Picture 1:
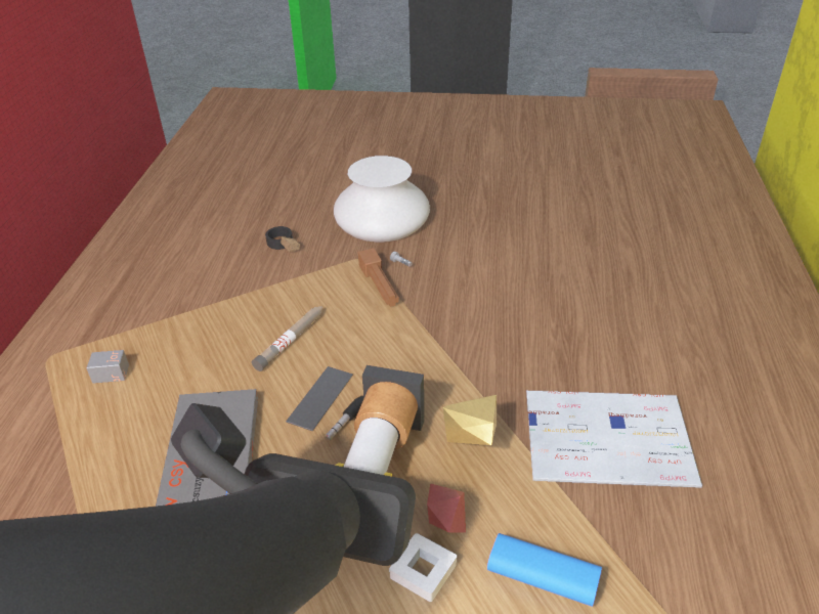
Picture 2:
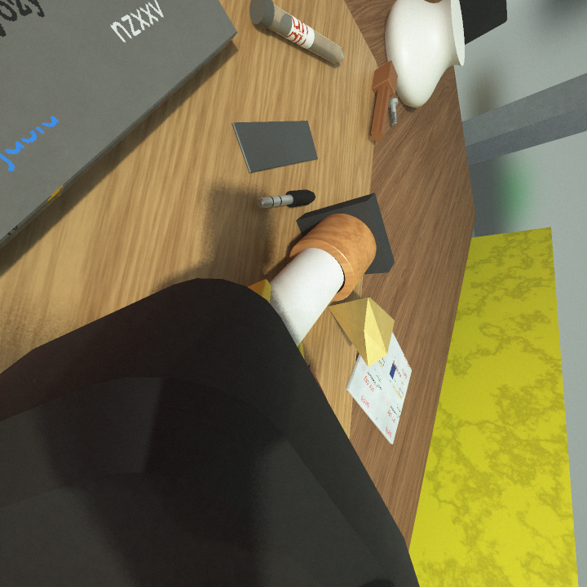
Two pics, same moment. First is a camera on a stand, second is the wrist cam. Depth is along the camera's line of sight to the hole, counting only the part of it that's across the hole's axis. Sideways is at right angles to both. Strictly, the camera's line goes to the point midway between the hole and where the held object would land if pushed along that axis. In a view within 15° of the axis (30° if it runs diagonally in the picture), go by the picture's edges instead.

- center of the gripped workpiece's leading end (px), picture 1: [378, 431]
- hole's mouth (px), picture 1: [380, 432]
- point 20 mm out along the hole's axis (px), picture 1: [373, 450]
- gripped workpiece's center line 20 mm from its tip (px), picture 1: [372, 450]
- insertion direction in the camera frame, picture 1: [0.25, -0.61, 0.75]
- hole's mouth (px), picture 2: [319, 272]
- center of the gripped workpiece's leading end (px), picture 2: [318, 271]
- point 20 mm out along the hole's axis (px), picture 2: [302, 291]
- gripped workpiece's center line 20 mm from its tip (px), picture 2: [302, 290]
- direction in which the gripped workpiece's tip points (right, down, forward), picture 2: [0.53, -0.61, 0.59]
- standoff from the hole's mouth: 0.3 mm
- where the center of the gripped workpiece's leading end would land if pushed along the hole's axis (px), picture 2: [319, 271]
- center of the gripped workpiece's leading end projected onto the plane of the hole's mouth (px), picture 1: [378, 431]
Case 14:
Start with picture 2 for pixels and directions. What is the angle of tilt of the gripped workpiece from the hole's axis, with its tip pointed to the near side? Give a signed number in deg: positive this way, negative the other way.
0
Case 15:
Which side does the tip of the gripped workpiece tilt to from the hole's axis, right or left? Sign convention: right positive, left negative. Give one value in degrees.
0
